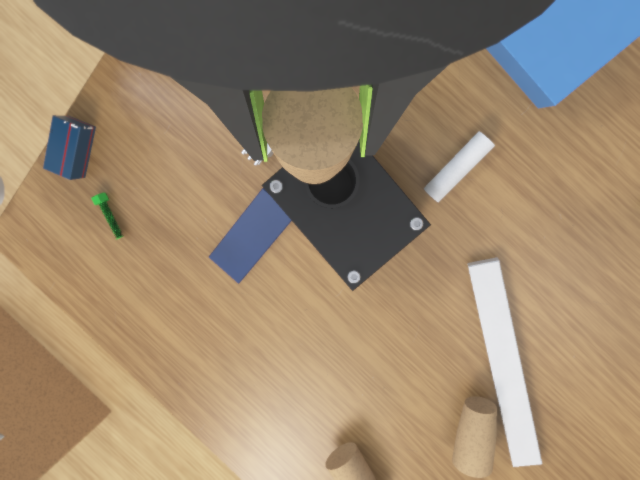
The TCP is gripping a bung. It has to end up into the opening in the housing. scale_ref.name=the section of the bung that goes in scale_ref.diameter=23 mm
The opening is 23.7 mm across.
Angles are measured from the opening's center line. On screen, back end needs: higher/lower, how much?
Lower, 5°
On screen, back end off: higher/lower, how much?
Higher, 5°
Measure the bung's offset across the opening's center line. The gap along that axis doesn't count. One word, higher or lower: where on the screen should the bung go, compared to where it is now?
lower
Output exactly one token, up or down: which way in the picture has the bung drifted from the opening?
up
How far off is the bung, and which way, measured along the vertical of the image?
3 mm toward the top
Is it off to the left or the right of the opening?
left
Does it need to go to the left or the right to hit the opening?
right
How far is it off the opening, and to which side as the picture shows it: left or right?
7 mm to the left
